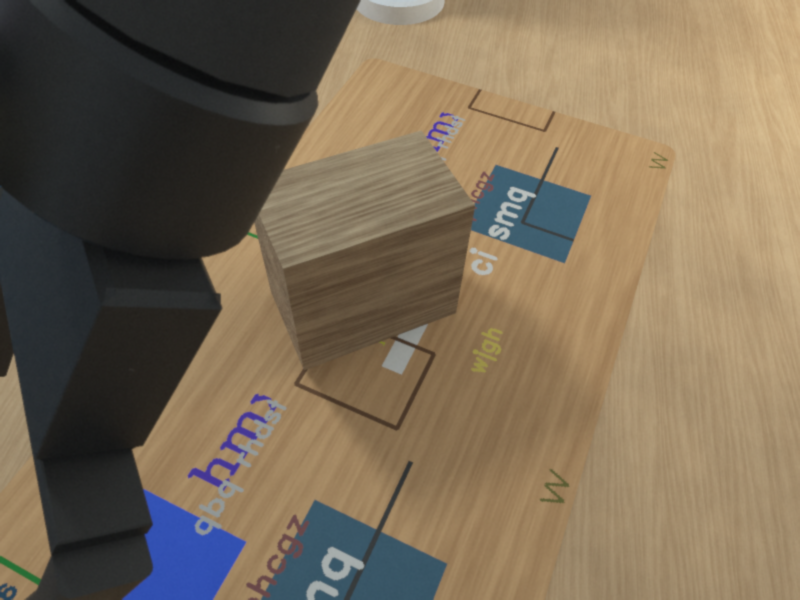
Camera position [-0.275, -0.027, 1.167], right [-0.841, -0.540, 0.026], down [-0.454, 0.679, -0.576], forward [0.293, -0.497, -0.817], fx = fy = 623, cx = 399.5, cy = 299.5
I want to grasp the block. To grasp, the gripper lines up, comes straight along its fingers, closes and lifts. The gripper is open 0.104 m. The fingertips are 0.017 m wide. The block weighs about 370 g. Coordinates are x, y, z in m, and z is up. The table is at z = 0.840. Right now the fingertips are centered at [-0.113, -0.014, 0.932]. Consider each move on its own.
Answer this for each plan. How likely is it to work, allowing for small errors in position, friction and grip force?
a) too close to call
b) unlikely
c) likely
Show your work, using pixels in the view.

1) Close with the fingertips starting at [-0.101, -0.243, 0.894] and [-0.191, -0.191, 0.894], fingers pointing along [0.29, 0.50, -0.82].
Open fingertips: [339, 188] and [419, 315]
Their height above the table: 0.054 m
Way in: clear.
The fingers overlap it by 0.059 m from their tips.
Width at the pads: 0.063 m
Once gripped, the pads press on it head-on.
Weight: about 370 g
Center of mass: [361, 253]
The pads can hold that.
Answer: c

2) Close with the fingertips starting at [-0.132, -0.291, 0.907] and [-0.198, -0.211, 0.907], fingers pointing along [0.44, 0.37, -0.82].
Open fingertips: [424, 146] and [453, 279]
Their height above the table: 0.067 m
Way in: clear.
The fingers overlap it by 0.032 m from their tips.
They meet a corner or a slope.
That's too steep for friction to hold.
Answer: b

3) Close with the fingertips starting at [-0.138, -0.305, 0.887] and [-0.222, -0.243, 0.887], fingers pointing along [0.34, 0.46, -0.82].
Open fingertips: [442, 162] and [513, 282]
Their height above the table: 0.047 m
Way in: clear.
Between the pads: nothing. They close 0.019 m to the side of it.
Answer: b

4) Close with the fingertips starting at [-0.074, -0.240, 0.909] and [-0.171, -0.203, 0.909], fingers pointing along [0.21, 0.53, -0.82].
Open fingertips: [299, 154] and [400, 265]
Their height above the table: 0.069 m
Way in: a finger hits the block at [451, 206].
Answer: b

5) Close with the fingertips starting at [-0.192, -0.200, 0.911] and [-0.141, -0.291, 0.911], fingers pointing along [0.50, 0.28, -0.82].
Open fingertips: [432, 284] and [437, 147]
Their height above the table: 0.071 m
Way in: clear.
The fingers overlap it by 0.032 m from their tips.
They meet a corner or a slope.
That's too steep for friction to hold.
Answer: b

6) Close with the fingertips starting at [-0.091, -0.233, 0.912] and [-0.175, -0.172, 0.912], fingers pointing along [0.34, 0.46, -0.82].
Open fingertips: [314, 169] and [375, 306]
Their height above the table: 0.072 m
Way in: clear.
The fingers overlap it by 0.038 m from their tips.
Width at the pads: 0.063 m
Once gripped, the pads press on it head-on.
Weight: about 370 g
Center of mass: [361, 253]
The pads can hold that.
Answer: c

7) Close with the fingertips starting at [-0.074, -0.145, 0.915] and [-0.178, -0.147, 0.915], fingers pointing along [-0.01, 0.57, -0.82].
Open fingertips: [184, 249] and [350, 341]
Their height above the table: 0.075 m
Way in: clear.
The fingers overlap it by 0.034 m from their tips.
They meet a corner or a slope.
That's too steep for friction to hold.
Answer: b

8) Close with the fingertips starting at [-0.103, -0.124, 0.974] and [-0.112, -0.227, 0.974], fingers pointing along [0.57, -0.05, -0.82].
Open fingertips: [161, 219] and [329, 96]
Their height above the table: 0.134 m
Way in: clear.
Between the pads: nothing. They close 0.039 m short of it.
Answer: b
